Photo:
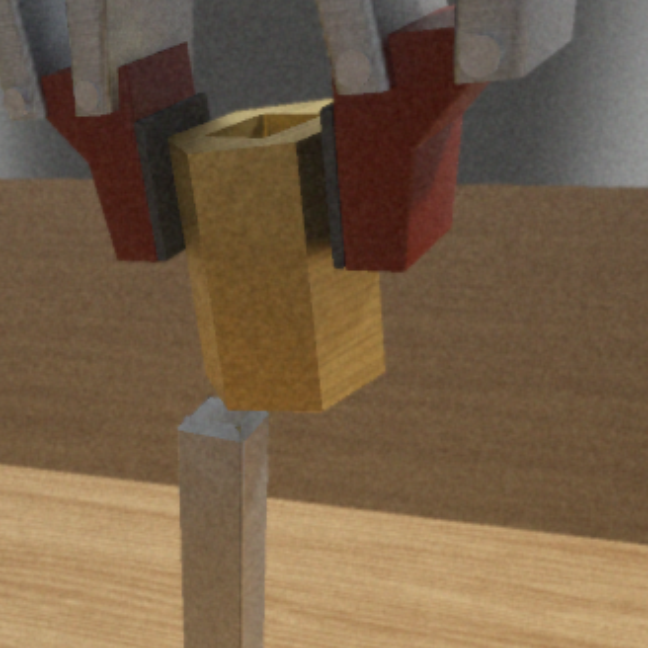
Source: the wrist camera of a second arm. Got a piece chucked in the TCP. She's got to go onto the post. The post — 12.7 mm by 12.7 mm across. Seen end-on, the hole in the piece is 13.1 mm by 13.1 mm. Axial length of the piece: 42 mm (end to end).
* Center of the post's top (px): (223, 410)
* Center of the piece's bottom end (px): (291, 374)
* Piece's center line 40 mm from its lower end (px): (264, 137)
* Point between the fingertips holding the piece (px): (273, 244)
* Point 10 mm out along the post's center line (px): (223, 357)
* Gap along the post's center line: 6.9 mm
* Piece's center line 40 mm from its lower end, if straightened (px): (300, 131)
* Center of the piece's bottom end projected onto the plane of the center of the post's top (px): (290, 410)
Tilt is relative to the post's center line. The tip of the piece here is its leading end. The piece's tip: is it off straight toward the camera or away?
Away, by 2°.
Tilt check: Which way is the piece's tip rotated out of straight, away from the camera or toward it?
The tip is rotated 2° away from the camera.
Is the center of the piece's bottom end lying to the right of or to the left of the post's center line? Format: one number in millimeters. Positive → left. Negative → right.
-11.6
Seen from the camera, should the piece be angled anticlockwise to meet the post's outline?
Yes
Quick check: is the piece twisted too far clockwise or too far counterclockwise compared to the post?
clockwise
